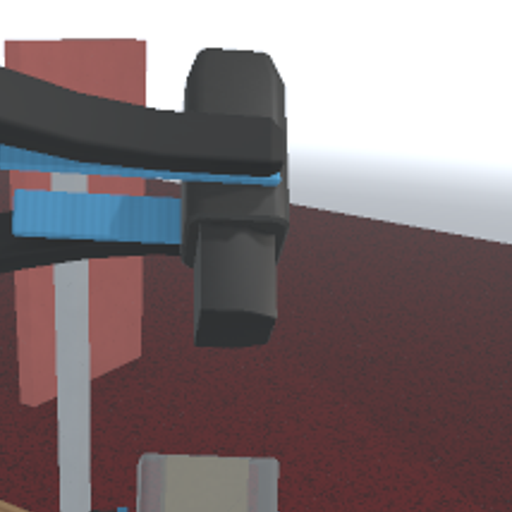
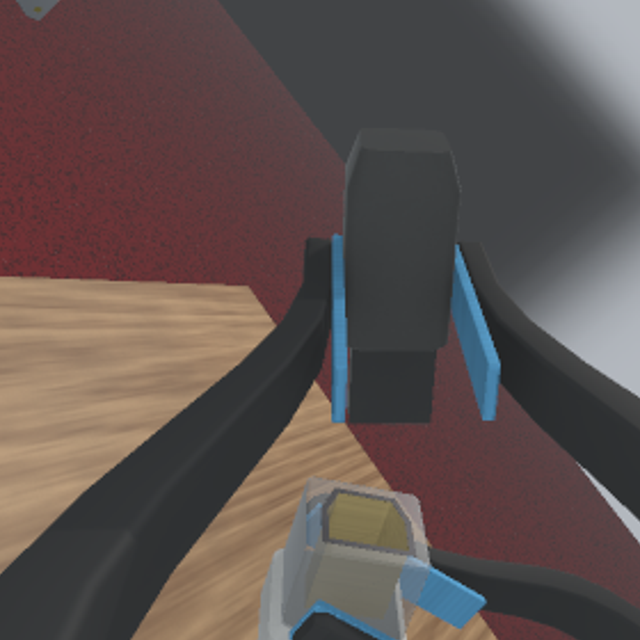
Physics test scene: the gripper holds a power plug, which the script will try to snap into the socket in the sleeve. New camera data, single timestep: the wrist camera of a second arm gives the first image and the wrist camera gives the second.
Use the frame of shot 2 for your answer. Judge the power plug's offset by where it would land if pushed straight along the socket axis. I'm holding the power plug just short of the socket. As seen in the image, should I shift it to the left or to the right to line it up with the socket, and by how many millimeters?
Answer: To the right, 3.4 mm

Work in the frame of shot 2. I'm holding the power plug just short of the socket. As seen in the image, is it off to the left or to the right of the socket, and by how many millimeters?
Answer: To the left, 3.4 mm

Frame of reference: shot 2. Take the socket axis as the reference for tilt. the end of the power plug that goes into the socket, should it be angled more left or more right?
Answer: left

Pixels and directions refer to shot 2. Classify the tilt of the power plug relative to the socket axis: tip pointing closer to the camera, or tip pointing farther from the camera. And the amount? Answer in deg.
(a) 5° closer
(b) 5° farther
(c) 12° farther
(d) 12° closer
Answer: b

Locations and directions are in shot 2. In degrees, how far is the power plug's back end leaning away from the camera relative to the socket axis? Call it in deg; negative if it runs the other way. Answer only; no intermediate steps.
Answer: -5

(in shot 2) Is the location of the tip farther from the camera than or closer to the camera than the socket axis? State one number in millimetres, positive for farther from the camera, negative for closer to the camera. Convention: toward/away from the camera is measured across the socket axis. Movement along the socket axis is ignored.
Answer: 3.5

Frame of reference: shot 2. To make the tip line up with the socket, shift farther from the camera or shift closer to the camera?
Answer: Closer
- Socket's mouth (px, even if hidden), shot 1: (204, 459)
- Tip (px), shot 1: (234, 331)
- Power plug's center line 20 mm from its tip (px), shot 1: (233, 216)
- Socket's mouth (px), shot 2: (367, 520)
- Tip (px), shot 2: (387, 404)
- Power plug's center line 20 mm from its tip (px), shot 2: (394, 297)
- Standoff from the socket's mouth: 20.0 mm
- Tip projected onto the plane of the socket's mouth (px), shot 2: (353, 501)
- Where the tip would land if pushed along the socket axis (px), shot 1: (230, 461)
